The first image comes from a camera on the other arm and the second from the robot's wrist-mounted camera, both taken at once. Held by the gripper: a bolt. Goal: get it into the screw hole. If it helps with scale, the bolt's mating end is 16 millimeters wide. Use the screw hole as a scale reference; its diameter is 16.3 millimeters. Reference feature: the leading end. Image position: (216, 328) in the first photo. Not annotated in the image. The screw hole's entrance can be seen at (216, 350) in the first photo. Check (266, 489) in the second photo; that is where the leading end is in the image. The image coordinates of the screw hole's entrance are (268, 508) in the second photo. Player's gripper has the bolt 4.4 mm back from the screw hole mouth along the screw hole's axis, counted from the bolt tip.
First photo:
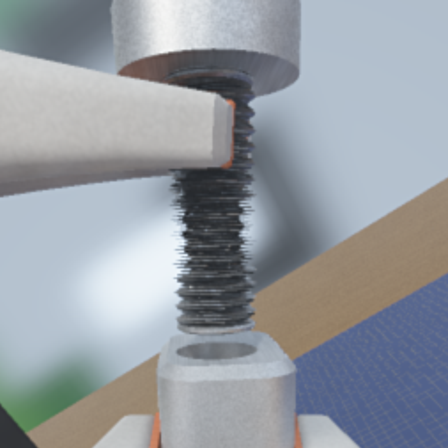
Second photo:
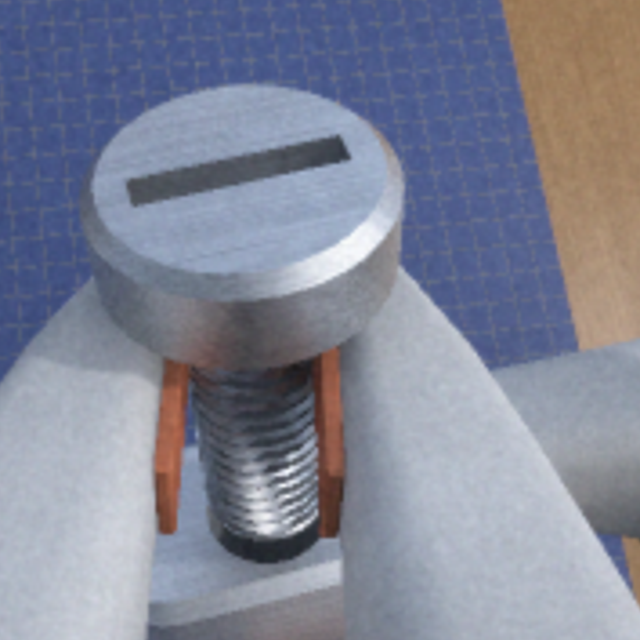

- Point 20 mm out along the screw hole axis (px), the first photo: (213, 243)
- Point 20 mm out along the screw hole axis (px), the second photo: (259, 413)
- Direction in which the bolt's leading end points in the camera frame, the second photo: [0.08, 0.70, 0.71]
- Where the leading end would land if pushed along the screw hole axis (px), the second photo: (268, 507)
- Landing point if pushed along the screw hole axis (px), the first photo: (216, 350)

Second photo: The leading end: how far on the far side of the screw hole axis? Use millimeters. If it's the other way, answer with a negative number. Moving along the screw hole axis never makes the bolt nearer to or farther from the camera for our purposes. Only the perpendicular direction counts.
0.0

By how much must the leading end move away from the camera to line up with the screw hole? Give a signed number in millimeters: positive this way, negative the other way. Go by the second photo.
0.0

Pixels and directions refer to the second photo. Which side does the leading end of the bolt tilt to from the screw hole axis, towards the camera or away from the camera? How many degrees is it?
0°

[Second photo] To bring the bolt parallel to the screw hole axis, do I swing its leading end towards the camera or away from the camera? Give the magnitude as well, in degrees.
0°
